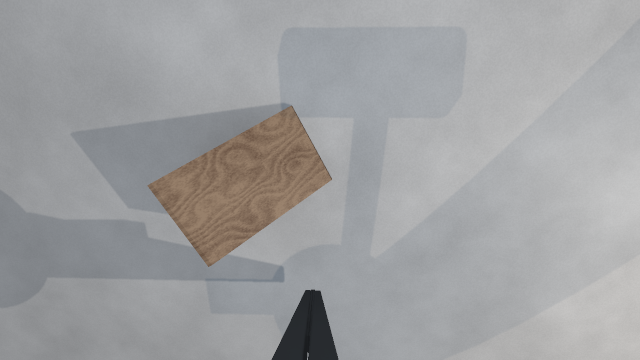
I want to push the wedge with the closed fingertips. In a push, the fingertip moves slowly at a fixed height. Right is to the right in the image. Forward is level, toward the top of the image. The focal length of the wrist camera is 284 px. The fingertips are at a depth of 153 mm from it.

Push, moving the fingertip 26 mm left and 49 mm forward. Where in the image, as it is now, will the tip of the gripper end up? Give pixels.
[258, 213]

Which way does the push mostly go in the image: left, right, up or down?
up

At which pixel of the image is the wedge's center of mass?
[241, 185]

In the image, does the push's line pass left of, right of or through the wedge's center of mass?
Through it

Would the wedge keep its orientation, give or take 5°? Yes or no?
Yes
